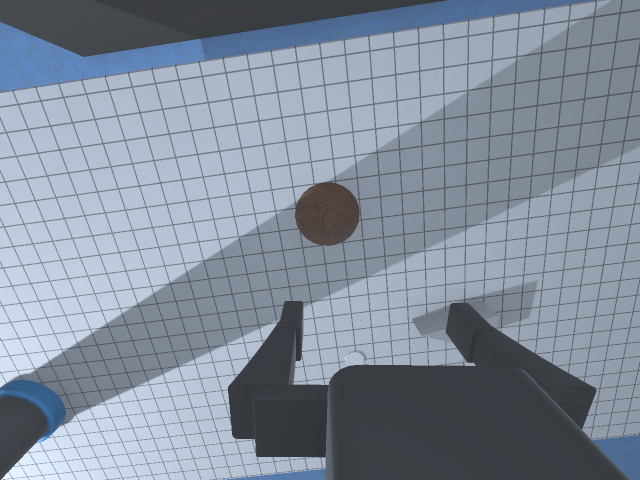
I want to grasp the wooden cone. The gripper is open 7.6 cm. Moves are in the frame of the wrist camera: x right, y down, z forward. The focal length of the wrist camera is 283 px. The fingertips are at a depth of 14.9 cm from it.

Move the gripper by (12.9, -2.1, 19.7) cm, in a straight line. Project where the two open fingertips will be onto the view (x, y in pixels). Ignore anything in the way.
(418, 255) and (480, 256)

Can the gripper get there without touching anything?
No.
